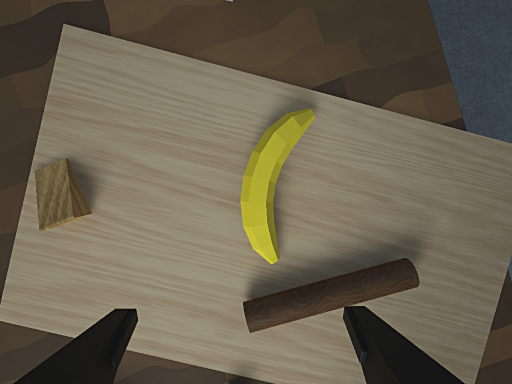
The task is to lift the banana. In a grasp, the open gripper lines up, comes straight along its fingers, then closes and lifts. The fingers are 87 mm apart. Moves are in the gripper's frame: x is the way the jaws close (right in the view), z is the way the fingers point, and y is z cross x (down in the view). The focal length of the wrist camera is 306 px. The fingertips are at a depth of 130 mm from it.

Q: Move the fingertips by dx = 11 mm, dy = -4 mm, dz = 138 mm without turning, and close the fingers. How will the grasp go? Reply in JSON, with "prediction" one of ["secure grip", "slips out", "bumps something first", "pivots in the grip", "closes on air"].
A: {"prediction": "closes on air"}

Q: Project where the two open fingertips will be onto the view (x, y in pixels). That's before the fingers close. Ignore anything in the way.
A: (205, 185) and (309, 185)

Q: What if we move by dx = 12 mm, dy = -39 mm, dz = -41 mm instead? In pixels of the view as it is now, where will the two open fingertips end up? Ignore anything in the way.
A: (109, 316) and (456, 312)

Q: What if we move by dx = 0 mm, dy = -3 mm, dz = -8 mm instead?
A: (129, 323) and (349, 320)

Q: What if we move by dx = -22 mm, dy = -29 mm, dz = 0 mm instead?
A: (69, 256) and (296, 254)
